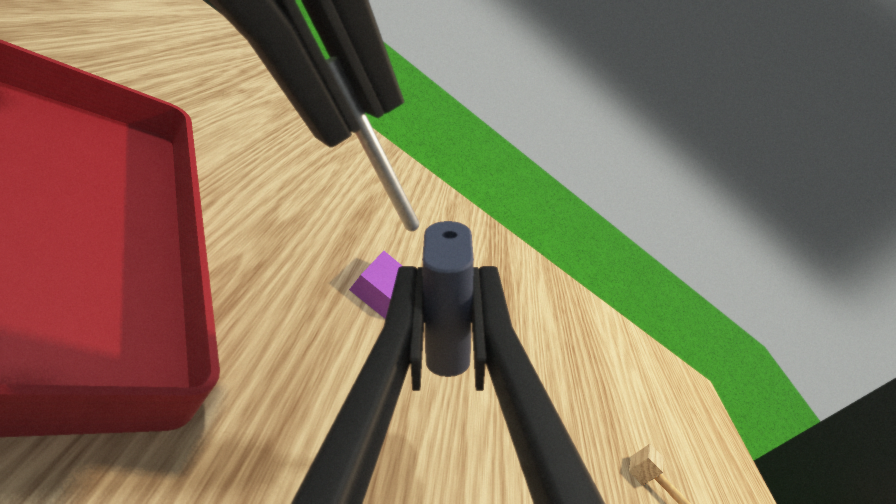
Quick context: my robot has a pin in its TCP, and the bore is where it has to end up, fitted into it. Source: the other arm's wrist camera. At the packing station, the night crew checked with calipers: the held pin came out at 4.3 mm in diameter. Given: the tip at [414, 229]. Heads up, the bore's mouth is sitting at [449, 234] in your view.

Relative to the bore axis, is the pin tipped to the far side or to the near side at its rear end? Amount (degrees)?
near side, 8 deg

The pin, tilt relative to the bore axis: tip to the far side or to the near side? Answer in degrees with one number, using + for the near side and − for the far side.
-8

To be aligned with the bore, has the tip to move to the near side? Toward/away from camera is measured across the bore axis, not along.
no

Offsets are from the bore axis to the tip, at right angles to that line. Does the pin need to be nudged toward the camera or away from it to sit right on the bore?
Away from it

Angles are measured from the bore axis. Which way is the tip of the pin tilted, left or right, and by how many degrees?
Right, 20 degrees

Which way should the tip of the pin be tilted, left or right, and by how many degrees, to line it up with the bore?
Left, 20 degrees

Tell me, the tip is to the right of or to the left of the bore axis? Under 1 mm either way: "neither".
left

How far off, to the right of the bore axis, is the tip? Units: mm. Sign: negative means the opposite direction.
-10

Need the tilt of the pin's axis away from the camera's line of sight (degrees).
56 deg

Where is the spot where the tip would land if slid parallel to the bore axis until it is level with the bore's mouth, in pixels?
[415, 247]

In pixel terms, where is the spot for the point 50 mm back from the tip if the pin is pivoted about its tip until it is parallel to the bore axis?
[406, 38]
